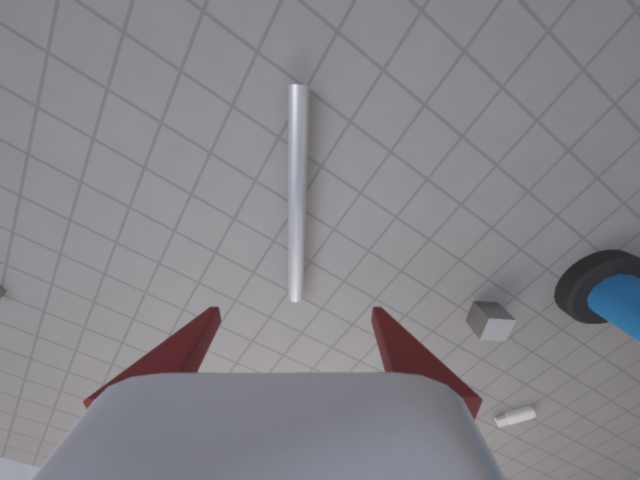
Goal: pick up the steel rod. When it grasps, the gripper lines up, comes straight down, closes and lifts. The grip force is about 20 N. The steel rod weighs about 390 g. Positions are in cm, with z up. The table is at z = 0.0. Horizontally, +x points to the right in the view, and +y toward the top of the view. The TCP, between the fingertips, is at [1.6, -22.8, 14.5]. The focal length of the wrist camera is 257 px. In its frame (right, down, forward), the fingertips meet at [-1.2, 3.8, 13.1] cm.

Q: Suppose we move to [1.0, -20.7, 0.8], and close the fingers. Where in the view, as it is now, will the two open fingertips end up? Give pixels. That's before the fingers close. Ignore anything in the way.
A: [260, 201] and [340, 201]

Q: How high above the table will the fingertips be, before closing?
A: 0.8 cm

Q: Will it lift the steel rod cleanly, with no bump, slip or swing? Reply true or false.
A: true

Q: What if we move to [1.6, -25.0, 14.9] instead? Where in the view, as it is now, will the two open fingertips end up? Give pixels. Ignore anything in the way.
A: [224, 351] and [369, 351]

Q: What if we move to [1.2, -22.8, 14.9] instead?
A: [209, 318] and [365, 318]
